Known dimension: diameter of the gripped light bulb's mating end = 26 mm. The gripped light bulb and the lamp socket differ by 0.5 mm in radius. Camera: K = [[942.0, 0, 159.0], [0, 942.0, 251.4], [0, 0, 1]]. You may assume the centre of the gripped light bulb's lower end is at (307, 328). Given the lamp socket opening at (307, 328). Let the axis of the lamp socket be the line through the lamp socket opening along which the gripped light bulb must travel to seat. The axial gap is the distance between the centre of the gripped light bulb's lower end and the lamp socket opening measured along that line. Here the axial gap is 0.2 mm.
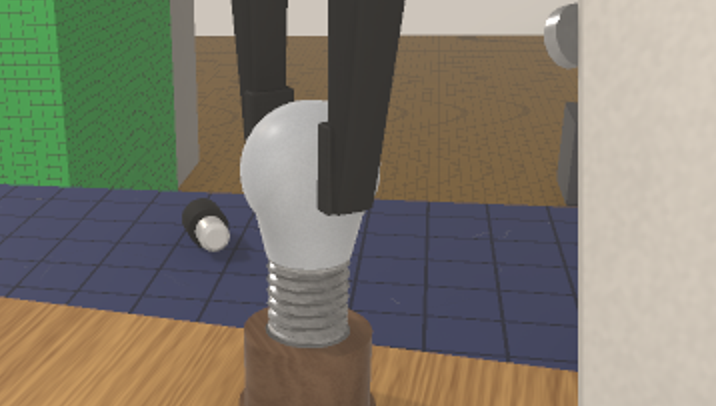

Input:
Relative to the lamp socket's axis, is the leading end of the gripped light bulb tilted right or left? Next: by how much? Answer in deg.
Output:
0 degrees
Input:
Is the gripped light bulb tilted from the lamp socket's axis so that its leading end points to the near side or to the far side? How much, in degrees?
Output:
0 degrees
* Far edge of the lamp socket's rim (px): (307, 310)
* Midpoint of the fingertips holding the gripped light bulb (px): (304, 185)
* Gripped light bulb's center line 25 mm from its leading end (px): (308, 256)
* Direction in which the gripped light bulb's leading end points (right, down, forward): [0.05, 0.93, 0.37]
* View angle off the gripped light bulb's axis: 63 degrees
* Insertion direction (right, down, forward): [0.05, 0.93, 0.37]
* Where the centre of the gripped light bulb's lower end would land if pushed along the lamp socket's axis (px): (307, 328)
